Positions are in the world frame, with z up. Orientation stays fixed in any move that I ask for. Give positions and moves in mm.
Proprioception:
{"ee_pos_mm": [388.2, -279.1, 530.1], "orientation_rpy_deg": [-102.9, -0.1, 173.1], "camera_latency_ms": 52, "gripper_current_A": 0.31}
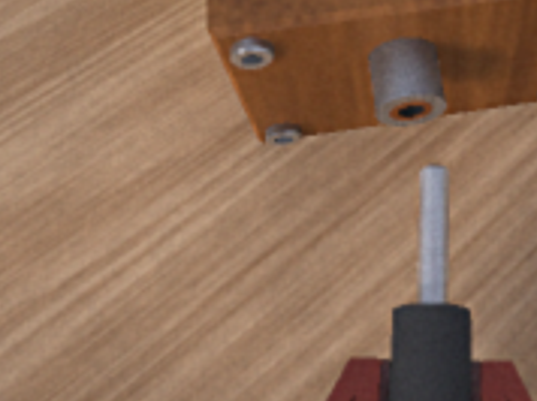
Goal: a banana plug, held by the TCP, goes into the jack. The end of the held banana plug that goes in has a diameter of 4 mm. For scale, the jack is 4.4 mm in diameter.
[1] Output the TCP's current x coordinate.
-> 388.2

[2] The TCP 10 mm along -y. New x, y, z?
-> [388.2, -289.1, 530.1]
